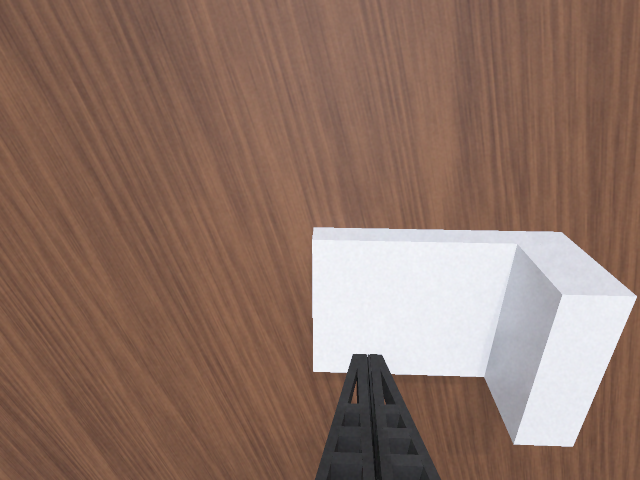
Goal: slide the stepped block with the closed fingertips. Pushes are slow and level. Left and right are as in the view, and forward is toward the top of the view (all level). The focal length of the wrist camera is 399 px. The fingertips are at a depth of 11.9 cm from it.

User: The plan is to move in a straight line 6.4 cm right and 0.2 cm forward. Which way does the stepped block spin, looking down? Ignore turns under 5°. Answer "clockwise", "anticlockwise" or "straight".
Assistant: straight

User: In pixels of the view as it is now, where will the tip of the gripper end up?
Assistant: [589, 361]
